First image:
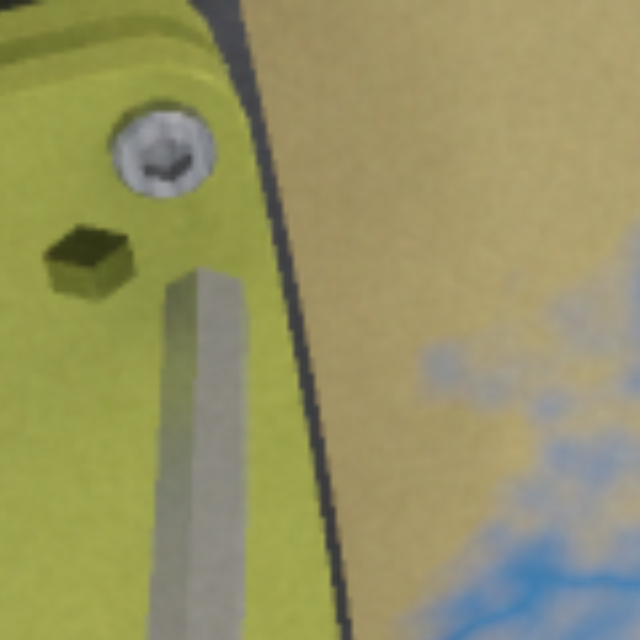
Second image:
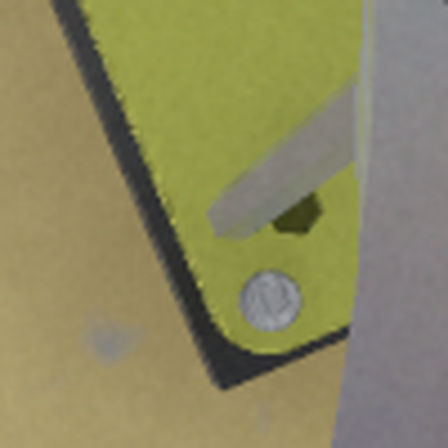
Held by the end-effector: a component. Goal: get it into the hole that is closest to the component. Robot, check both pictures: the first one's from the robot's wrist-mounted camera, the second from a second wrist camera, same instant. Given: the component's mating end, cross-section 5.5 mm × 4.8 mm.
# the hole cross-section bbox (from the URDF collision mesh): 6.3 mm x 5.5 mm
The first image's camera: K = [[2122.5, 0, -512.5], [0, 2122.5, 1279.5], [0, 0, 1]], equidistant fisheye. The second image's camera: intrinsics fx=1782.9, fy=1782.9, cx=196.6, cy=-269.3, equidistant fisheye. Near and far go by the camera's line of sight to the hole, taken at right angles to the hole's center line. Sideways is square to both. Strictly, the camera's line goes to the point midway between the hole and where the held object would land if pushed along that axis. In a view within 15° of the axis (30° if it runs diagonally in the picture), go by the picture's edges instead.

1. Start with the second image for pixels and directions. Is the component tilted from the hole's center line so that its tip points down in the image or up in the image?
Down
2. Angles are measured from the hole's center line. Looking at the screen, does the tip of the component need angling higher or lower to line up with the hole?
Higher
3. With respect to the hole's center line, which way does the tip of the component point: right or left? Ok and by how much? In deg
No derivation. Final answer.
9° left
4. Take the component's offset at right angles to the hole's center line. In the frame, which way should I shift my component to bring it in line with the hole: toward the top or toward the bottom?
top
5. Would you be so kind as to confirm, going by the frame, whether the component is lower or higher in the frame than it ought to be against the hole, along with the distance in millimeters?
Lower, 1 mm
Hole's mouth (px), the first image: (90, 263)
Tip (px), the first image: (207, 295)
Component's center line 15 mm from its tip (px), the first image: (202, 472)
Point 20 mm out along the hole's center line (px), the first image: (141, 468)
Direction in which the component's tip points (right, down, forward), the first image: [0.21, -0.93, 0.31]
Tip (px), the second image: (231, 216)
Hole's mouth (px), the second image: (294, 207)
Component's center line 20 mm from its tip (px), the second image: (284, 174)
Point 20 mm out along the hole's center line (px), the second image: (318, 198)
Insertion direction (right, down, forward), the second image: [-0.06, 0.30, 0.95]
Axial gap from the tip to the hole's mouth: 3 mm
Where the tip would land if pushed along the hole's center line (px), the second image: (228, 217)
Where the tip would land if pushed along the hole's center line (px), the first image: (196, 263)
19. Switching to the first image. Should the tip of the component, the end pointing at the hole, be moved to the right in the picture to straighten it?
No
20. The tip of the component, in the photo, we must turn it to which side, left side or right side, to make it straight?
left
